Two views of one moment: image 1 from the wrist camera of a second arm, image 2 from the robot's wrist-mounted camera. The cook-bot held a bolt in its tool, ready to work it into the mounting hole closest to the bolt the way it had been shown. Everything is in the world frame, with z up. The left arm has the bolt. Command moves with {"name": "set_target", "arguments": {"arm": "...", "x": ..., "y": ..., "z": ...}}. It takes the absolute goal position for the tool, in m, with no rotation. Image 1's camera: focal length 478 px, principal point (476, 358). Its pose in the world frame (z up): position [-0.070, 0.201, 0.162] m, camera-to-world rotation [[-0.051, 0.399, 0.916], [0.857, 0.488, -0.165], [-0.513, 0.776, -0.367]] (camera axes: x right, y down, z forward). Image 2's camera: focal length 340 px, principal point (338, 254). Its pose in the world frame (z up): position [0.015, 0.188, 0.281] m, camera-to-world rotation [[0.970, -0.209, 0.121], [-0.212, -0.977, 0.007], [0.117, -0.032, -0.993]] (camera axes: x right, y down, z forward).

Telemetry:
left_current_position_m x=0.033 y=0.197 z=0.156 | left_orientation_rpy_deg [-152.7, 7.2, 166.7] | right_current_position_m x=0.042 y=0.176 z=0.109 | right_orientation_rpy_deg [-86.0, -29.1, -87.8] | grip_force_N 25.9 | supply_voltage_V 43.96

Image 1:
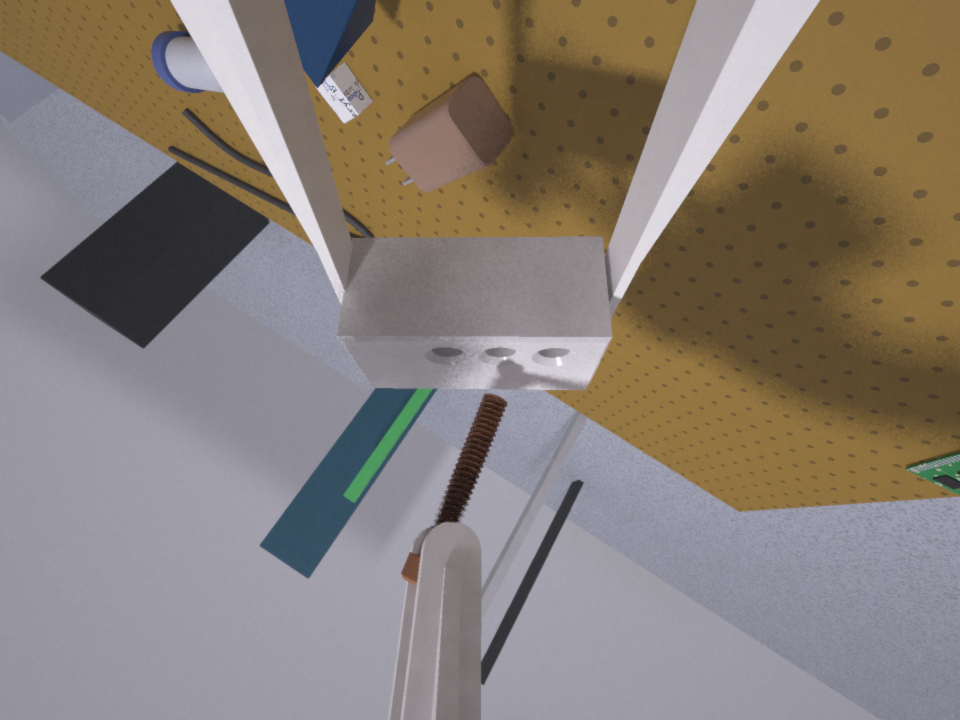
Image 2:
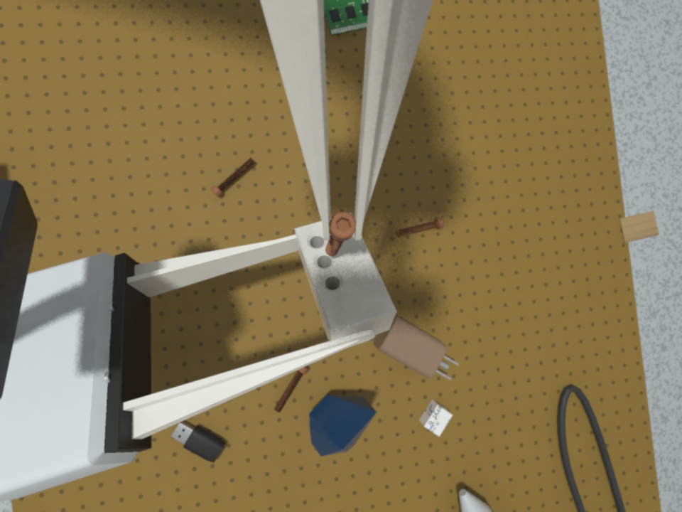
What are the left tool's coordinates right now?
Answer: x=0.033 y=0.197 z=0.156
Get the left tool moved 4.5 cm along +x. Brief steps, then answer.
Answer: Now at x=0.033 y=0.197 z=0.156
Move by x=0.045 y=0.000 z=0.000
x: 0.033 + 0.045 = 0.078
y: 0.197 + 0.000 = 0.197
z: 0.156 + 0.000 = 0.156
Answer: {"name": "set_target", "arguments": {"arm": "left", "x": 0.078, "y": 0.197, "z": 0.156}}
